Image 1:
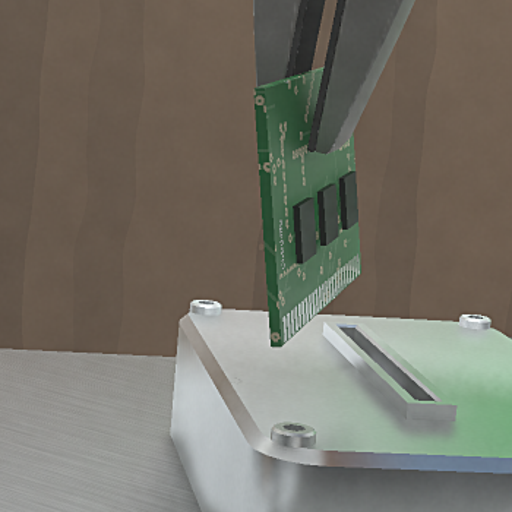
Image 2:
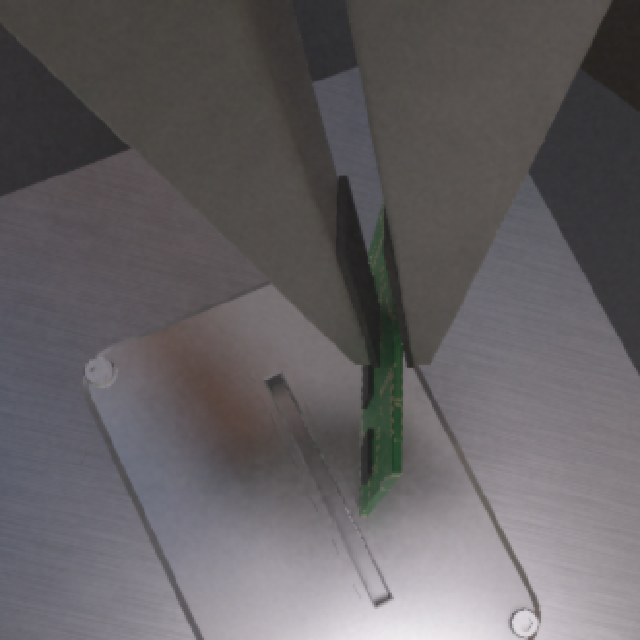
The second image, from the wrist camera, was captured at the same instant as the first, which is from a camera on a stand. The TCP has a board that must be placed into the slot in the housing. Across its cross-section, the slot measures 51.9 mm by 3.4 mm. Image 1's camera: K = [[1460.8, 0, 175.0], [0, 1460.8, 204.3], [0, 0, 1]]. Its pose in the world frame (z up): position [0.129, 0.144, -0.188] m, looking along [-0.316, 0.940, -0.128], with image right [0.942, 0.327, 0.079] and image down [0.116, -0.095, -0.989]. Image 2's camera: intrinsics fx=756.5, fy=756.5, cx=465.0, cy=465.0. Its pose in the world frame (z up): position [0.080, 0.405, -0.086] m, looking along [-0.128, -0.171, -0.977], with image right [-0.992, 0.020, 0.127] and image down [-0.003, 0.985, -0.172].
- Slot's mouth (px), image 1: (383, 358)
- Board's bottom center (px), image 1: (320, 307)
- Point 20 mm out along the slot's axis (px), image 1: (394, 240)
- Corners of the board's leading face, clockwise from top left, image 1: (271, 346), (351, 275), (360, 275), (282, 347)
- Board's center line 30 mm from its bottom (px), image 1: (308, 117)
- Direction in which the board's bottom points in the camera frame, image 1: [0.07, 0.99, 0.15]
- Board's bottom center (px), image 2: (364, 390)
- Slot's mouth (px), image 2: (327, 487)
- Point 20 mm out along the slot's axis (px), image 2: (321, 471)
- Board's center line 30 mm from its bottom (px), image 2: (390, 328)
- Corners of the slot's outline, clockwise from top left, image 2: (265, 379), (280, 373), (391, 598), (376, 606)
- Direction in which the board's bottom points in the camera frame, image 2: [-0.26, 0.24, 0.94]
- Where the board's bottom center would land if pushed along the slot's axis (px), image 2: (364, 404)
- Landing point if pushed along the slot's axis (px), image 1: (314, 373)

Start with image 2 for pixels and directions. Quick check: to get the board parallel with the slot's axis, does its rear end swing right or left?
Left

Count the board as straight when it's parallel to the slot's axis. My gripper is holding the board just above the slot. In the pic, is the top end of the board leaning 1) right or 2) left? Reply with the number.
1

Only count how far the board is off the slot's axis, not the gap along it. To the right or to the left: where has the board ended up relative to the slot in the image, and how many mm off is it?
To the right, 7 mm

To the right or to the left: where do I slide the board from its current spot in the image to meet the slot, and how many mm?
To the left, 7 mm

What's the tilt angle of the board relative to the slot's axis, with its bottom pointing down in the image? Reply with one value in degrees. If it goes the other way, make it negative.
+4

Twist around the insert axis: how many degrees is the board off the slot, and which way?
27°, clockwise

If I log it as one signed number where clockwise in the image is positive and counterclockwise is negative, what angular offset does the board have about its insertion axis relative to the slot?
27°

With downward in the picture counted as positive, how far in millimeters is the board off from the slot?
-18 mm

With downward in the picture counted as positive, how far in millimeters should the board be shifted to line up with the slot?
+18 mm

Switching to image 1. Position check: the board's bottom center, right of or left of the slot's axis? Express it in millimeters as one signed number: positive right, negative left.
-11

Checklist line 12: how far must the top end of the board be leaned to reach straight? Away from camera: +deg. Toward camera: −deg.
2°

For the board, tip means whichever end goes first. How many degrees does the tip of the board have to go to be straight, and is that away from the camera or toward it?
2°, toward the camera
